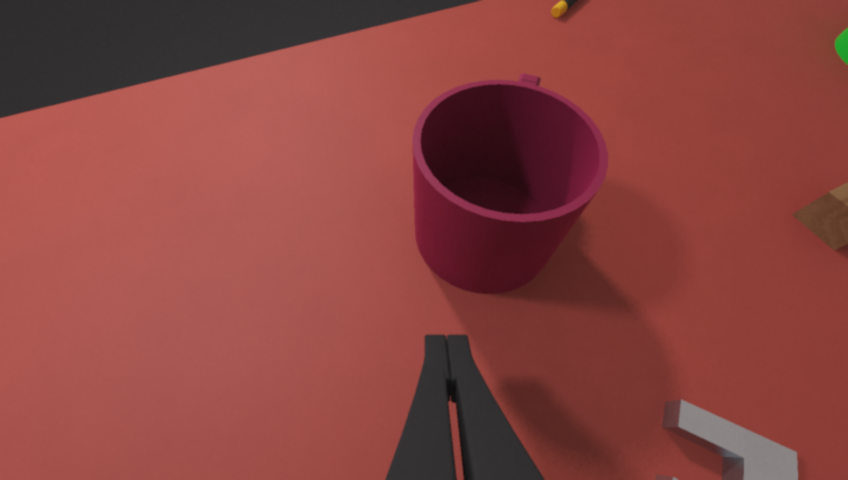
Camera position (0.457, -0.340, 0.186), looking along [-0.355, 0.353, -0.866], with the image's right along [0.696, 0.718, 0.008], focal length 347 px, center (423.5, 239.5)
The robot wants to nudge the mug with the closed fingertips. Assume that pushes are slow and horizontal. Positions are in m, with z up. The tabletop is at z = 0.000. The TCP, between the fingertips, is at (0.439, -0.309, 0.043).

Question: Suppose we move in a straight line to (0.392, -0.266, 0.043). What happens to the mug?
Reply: It slides, and turns clockwise by about 15° (seen from above).
